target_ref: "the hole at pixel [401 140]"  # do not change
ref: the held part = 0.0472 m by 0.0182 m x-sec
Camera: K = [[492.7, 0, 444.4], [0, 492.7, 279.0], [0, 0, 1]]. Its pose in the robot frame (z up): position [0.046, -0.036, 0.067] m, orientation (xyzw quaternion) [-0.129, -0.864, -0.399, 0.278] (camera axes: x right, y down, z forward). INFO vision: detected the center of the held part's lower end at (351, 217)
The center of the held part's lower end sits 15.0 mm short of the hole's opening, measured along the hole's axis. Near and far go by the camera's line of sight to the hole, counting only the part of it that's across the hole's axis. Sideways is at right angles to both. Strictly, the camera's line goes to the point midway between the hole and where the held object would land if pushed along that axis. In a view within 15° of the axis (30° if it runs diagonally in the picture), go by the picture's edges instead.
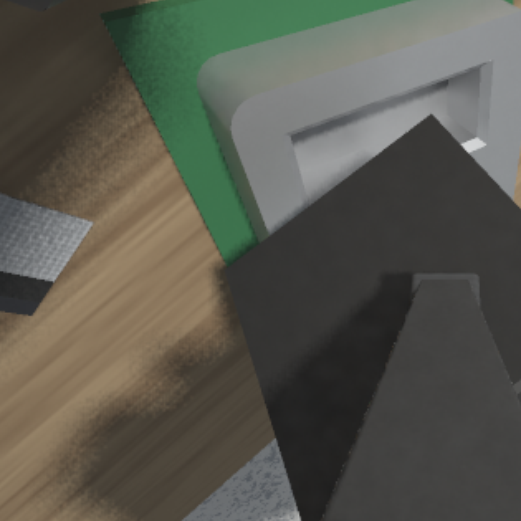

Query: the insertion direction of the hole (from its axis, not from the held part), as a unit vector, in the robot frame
[0.00, 0.00, -1.00]
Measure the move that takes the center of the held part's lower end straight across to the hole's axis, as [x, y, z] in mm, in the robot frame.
[-21.3, -1.0, 0.0]
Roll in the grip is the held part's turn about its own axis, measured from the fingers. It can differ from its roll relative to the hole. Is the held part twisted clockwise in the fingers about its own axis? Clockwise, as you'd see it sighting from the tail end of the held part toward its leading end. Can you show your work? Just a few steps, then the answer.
Across its leading end, its midline runs from (260, 285) to (444, 147)
Square in the fingers, that would run from (234, 256) to (453, 183)
So it's rolled about 25° counterclockwise
Final answer: No
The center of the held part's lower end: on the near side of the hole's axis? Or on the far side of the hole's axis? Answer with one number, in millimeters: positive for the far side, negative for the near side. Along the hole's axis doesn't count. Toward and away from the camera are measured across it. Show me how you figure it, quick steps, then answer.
Leading end at (351, 217), hole at (401, 140)
Gap along the axis ≈ 15.0 mm
Pushed straight in, it lands at (317, 178)
Its miss has a component of 34.7 px to the near side
Scale that way ≈ 3.53 px/mm
Offset = 34.7 / 3.53 = 9.8 mm
Final answer: -9.8
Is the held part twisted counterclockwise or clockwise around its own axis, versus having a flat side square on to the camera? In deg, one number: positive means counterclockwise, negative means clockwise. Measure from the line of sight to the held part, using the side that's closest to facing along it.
+10
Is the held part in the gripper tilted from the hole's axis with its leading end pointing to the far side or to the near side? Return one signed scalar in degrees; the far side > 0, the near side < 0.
+4
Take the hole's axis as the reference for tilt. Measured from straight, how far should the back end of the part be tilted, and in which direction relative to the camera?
4°, away from the camera
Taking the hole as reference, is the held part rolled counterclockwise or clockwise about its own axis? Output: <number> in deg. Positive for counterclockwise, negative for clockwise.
+25
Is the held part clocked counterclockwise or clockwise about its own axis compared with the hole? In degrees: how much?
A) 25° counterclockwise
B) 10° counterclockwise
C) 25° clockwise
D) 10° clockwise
A
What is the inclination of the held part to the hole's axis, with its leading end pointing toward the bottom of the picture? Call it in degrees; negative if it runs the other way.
-7
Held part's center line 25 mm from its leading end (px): (404, 306)
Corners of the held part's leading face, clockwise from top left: (230, 266), (427, 117), (458, 173), (286, 302)
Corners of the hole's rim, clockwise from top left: (294, 140), (486, 70), (481, 140), (314, 213)
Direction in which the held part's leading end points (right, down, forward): [-0.46, -0.67, 0.58]
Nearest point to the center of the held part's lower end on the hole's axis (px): (439, 173)
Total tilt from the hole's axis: 8°
